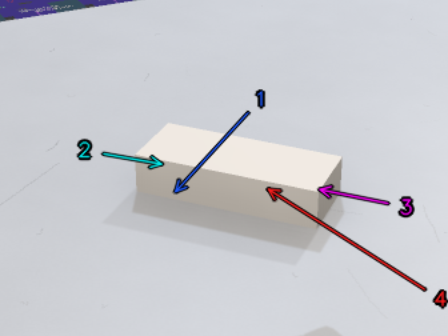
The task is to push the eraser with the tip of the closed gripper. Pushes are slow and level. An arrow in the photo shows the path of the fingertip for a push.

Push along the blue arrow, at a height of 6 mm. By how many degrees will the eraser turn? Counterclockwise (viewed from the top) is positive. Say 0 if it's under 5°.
57
